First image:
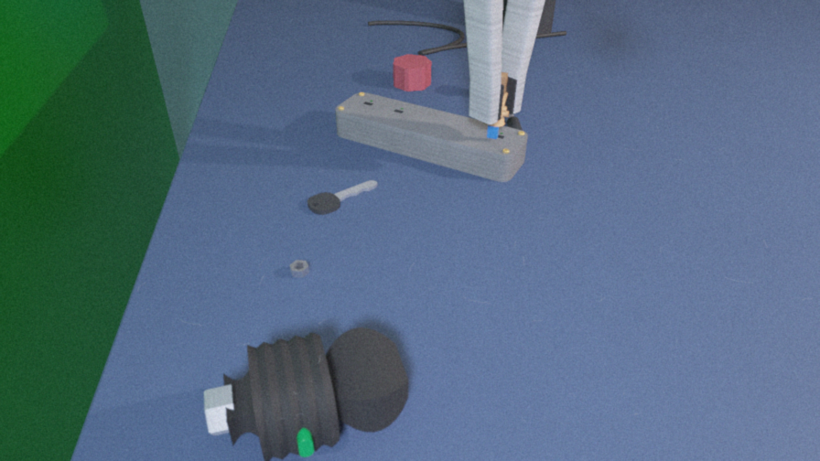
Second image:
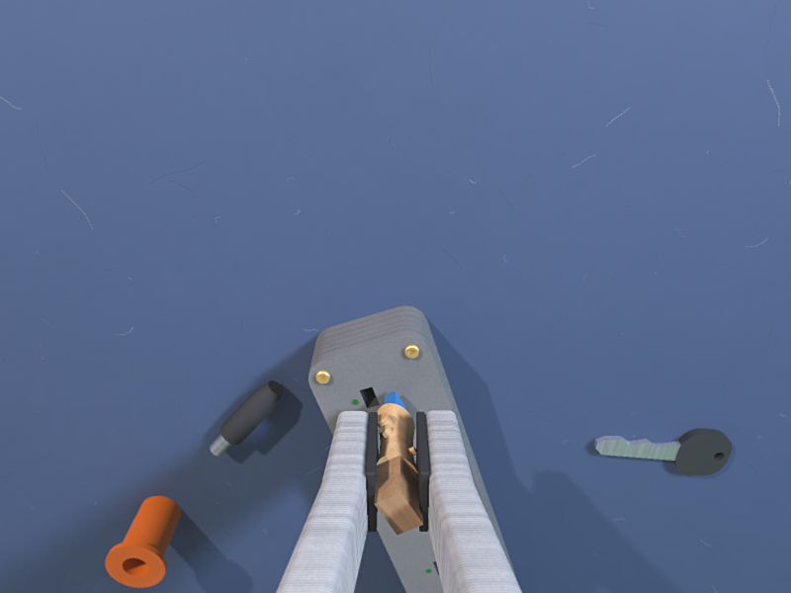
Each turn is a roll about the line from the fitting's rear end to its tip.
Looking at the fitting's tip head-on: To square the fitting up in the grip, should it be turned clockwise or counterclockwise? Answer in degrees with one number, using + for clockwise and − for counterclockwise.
-27.5

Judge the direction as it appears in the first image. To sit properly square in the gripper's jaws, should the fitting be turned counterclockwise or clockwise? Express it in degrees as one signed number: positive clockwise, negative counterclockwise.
27.5
